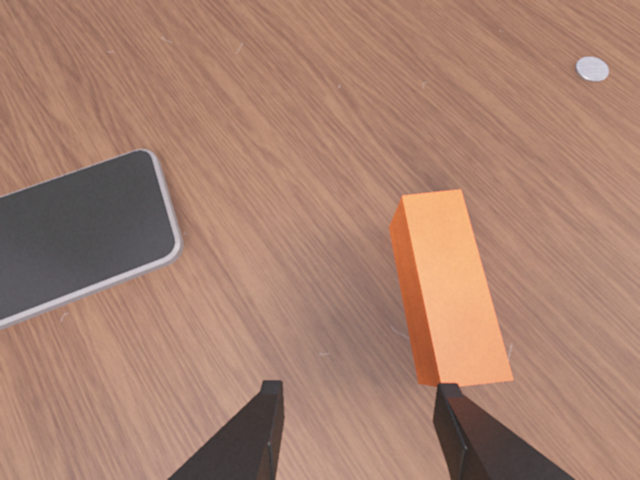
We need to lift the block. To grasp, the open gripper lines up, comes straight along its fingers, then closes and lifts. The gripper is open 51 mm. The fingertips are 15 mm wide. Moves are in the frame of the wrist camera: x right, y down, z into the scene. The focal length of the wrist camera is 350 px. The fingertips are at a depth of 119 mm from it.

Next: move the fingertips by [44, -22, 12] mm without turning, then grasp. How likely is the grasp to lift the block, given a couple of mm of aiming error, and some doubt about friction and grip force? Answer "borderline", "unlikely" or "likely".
unlikely
